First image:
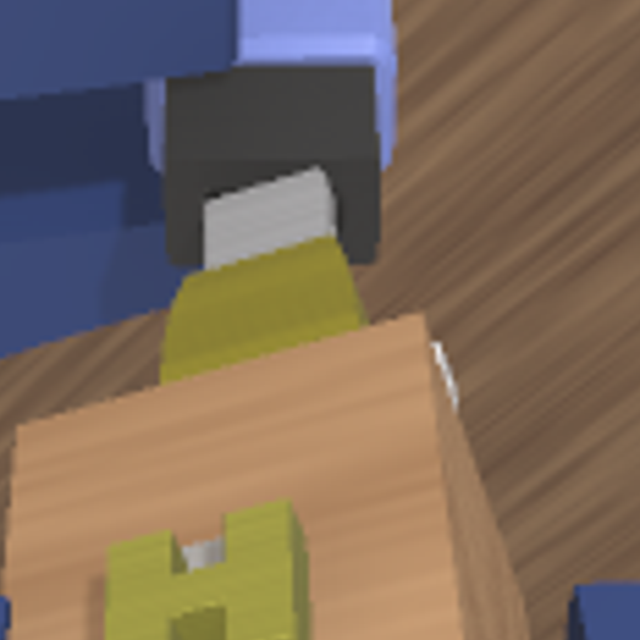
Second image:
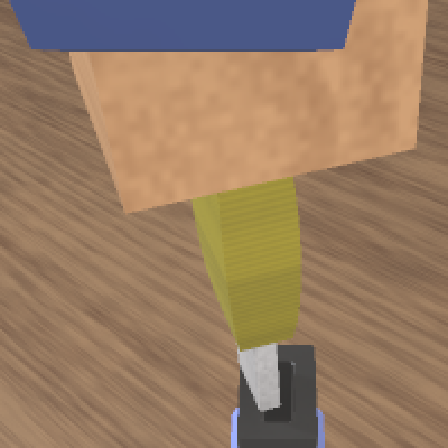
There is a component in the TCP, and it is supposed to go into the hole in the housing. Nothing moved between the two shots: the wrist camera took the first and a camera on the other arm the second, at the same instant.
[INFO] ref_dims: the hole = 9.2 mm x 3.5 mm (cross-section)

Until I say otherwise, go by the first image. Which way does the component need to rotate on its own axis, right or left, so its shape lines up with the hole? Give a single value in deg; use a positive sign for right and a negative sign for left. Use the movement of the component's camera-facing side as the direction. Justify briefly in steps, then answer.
Across its tip, its midline runs from (212, 215) to (324, 181)
Matched to the hole, that would run from (209, 200) to (327, 197)
So it's rolled about 18° left
Answer: 18
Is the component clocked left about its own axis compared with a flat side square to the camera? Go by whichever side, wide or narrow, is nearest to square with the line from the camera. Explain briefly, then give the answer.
Across its tip, its midline runs from (212, 215) to (324, 181)
Square to the camera, that would run from (209, 201) to (327, 196)
So it's rolled about 17° left
Answer: Yes
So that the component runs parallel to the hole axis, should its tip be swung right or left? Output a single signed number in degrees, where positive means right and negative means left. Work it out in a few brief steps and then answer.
Tip at (268, 198)
30 mm back along its center line: (282, 510)
If it were straight, that would be at (273, 531)
The difference has a component of 9.1 px right
At about 18.12 px/mm, that's 9.1 / 18.12 = 0.5 mm
Its rear end leans asin(0.5 / 30) = 1° that way, so its tip points left
Answer: 1
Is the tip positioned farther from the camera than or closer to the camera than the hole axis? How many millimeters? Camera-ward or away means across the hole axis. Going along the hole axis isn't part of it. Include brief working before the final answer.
The first image: tip at (268, 198), hole at (272, 213)
The second image: tip at (259, 384), hole at (277, 389)
Let g be the gap along the axis, d the offset away from the first image's camera, and s the offset to the right in the first image
s ≈ -0.2 mm
In the first image it looks -1.0 mm out along the axis: 0.6 g + 0.8 d = -1.0
In the second image it looks -2.0 mm across the axis (right is positive): 1.0 d = -2.0
Solving: g = 1.0 mm, d = -2.0 mm
Answer: 2.0 mm closer
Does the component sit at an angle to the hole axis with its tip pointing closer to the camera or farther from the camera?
Farther
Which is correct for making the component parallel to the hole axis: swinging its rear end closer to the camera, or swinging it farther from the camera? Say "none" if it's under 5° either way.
none
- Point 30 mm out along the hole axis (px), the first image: (277, 542)
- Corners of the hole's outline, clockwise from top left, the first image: (201, 192), (342, 190), (342, 234), (203, 236)
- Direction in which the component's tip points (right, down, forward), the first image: [-0.03, -0.73, 0.68]
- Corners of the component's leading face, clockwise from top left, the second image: (239, 364), (258, 359), (280, 406), (260, 411)
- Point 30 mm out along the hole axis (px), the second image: (277, 129)
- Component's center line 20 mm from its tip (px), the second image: (243, 224)
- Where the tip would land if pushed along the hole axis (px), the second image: (259, 391)
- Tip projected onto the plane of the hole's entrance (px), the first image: (268, 188)
